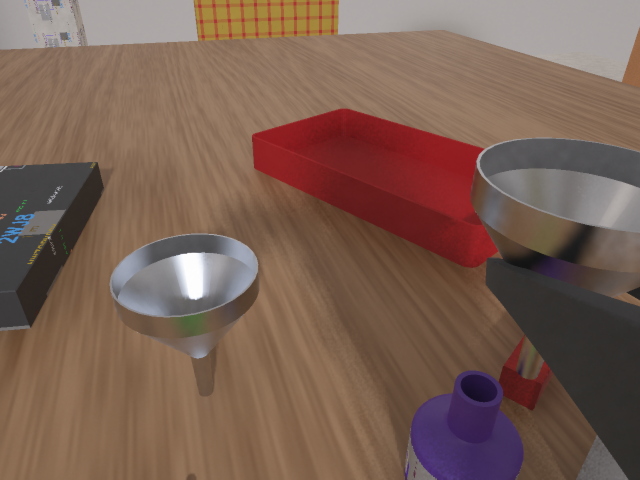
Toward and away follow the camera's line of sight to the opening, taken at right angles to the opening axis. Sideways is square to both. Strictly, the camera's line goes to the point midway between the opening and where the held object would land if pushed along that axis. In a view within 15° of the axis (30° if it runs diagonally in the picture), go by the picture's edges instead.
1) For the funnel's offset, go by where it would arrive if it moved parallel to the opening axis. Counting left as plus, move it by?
13.1 mm

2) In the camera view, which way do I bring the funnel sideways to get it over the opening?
To the left
